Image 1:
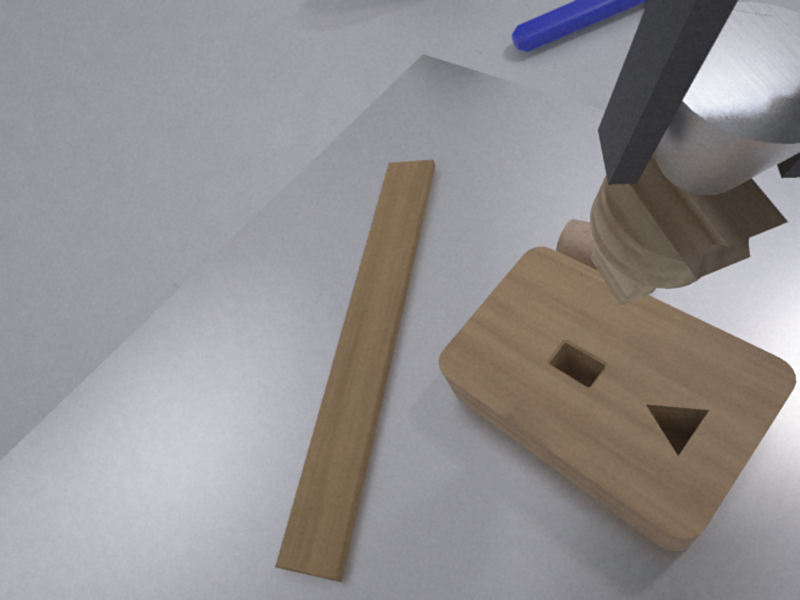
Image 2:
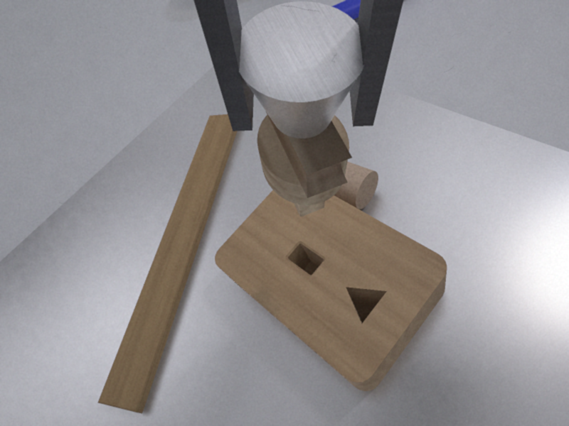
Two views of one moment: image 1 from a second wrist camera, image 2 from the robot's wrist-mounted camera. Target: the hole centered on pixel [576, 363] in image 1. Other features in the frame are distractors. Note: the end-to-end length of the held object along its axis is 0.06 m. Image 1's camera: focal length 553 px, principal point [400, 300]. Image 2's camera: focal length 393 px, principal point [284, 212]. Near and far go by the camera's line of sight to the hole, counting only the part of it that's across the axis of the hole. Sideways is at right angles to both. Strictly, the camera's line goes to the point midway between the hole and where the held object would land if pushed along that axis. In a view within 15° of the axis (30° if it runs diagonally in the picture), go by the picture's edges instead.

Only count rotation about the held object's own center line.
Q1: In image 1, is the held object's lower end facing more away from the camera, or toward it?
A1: Away
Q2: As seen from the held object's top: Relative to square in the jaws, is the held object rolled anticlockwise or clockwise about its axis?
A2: Anticlockwise
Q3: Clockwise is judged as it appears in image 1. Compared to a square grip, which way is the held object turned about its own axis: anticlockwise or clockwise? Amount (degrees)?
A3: 22° anticlockwise
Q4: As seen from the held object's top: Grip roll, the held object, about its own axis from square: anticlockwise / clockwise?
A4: Anticlockwise
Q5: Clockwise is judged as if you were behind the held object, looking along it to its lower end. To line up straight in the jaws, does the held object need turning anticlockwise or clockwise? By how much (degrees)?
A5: 22° clockwise
